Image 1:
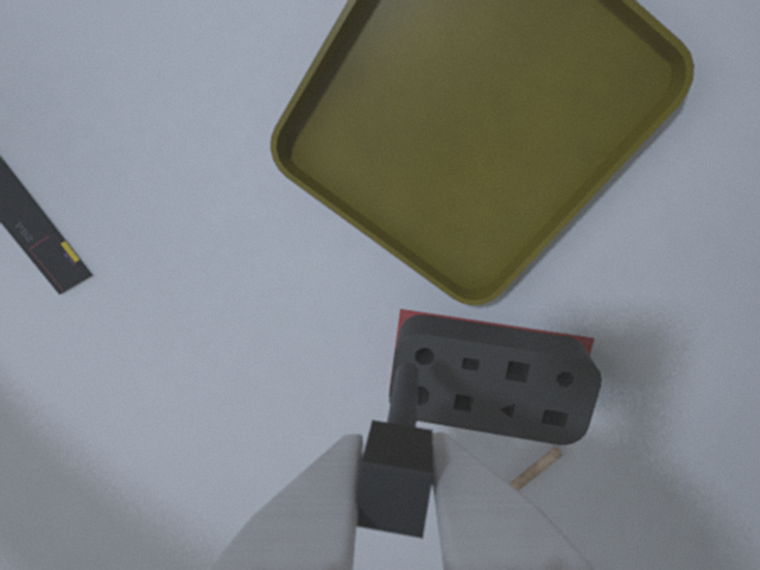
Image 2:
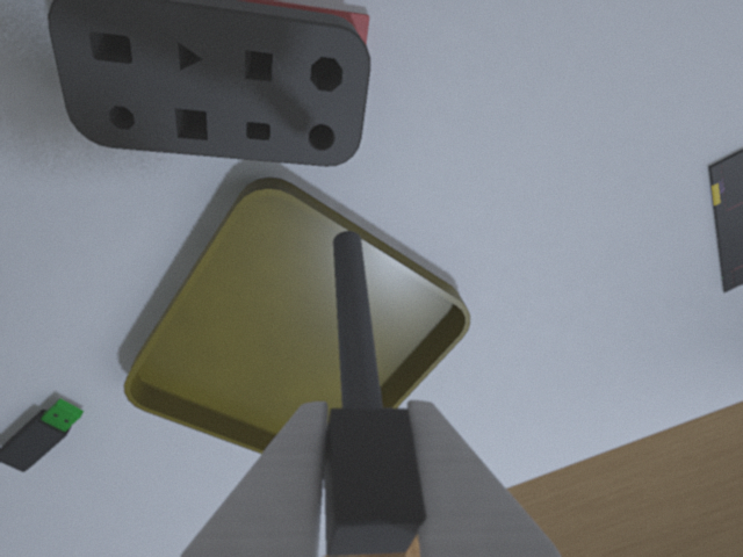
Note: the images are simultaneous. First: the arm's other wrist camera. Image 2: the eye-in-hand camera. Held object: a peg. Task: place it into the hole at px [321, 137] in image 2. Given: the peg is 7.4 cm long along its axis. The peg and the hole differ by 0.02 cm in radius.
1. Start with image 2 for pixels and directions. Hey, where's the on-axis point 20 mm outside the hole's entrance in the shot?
(324, 160)
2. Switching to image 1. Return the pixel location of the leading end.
(407, 373)
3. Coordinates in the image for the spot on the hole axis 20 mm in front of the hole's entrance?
(422, 379)
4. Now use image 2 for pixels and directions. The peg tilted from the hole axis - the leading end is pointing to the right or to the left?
Right
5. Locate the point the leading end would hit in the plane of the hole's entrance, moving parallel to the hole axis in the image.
(336, 178)
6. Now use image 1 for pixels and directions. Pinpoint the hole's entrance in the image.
(424, 357)
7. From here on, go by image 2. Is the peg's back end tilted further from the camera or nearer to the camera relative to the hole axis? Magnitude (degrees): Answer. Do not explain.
Further, 8°
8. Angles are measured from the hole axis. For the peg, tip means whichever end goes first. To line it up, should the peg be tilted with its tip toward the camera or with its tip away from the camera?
Tilt it 8° with its tip away from the camera.
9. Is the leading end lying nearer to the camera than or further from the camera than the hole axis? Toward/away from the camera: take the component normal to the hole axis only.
Further
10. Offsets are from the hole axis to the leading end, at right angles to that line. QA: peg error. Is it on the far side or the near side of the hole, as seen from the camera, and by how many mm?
Far side, 15 mm
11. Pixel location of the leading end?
(347, 242)
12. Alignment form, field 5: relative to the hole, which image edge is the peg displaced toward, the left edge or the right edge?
Right edge
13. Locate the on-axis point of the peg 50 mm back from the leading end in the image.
(362, 405)
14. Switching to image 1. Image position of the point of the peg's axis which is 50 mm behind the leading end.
(399, 442)
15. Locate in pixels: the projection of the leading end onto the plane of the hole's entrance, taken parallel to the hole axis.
(414, 326)
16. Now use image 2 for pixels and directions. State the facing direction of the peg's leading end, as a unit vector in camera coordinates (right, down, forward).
[-0.10, -0.69, 0.72]
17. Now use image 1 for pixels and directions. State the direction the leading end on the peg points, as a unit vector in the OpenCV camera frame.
[0.09, -0.16, 0.98]
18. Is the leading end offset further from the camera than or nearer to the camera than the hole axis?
Nearer
